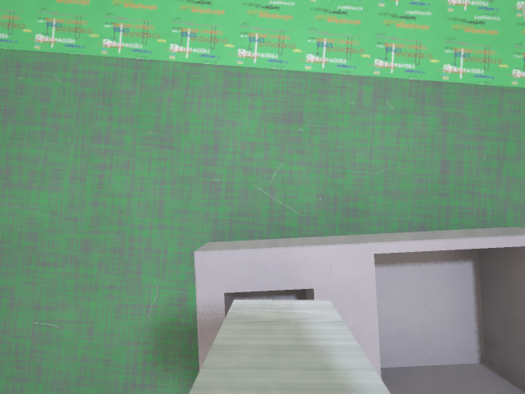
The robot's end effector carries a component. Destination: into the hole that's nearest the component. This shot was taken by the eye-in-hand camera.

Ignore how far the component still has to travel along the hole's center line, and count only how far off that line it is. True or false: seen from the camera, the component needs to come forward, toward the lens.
False
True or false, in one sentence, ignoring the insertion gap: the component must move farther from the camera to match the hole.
True, it must move farther from the camera.
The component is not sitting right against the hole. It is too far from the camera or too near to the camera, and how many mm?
Too near to the camera, by 3 mm.
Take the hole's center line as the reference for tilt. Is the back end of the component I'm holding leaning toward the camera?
Yes.
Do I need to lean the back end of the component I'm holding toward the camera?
No.
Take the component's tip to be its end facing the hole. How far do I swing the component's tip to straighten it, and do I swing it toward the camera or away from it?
2°, toward the camera
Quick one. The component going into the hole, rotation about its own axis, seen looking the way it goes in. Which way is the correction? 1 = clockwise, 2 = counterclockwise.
2
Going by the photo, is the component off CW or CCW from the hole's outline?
It's off 3° CW.
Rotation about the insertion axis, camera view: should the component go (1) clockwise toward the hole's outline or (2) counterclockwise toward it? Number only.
2
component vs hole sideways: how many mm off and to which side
5 mm, right
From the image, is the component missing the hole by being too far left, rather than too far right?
No
